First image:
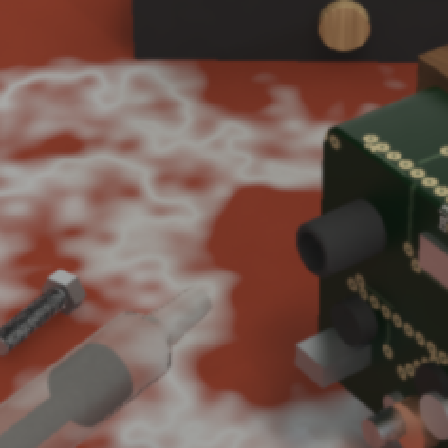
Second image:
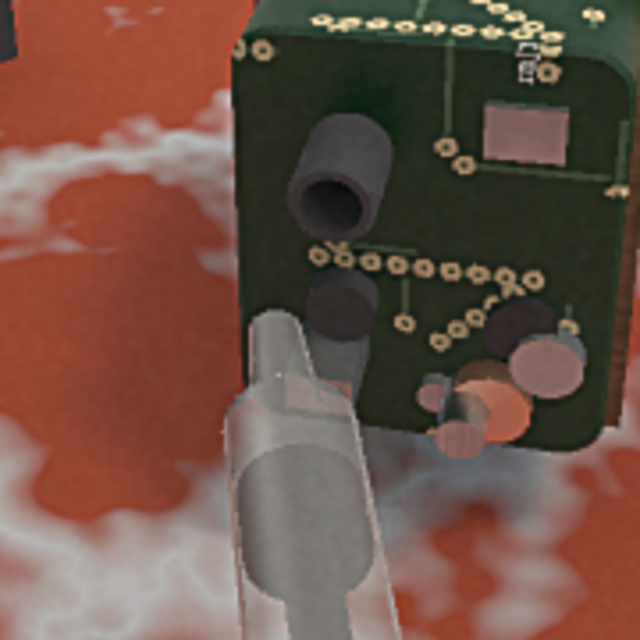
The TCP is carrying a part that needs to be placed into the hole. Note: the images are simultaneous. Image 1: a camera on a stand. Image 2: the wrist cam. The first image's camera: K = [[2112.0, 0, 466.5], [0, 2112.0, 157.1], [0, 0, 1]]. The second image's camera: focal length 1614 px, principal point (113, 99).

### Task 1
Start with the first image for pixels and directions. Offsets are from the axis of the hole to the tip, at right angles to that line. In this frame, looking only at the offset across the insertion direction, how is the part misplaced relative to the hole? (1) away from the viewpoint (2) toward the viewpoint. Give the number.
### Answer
1
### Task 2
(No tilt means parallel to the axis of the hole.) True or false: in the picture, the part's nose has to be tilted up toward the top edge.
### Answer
False
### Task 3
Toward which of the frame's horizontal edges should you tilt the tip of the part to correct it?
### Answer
Toward the bottom edge
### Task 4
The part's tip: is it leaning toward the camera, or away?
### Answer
away
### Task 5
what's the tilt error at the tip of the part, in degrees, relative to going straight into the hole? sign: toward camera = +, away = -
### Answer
-13°
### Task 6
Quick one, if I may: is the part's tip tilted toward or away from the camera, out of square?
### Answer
Away
